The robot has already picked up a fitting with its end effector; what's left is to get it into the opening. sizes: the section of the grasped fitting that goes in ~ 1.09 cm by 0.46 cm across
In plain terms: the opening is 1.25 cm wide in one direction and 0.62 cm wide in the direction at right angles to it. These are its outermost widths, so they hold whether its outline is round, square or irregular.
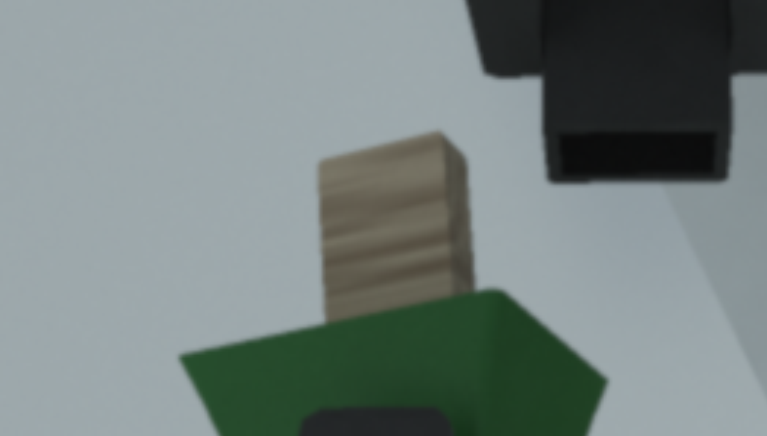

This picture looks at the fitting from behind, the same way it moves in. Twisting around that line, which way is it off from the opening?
Counterclockwise.
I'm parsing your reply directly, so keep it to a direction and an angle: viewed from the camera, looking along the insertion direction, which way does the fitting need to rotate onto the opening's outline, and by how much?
clockwise 19°
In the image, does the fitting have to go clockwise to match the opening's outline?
Yes.
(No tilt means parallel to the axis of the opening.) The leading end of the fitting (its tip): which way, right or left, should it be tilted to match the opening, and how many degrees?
Right, 5°
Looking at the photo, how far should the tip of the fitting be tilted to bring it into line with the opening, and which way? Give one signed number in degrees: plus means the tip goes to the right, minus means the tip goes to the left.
5°
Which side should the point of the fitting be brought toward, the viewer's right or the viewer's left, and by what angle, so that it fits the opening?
The viewer's right, 5°
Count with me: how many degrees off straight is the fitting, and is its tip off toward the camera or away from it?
6 degrees, toward the camera.
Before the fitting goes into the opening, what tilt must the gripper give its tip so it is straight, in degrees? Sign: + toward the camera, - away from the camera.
-6°
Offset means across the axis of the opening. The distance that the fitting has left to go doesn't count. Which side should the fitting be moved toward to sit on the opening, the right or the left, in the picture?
right
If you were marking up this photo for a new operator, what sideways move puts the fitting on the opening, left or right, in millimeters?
Right, 19.6 mm
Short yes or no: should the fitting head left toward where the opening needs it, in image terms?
No
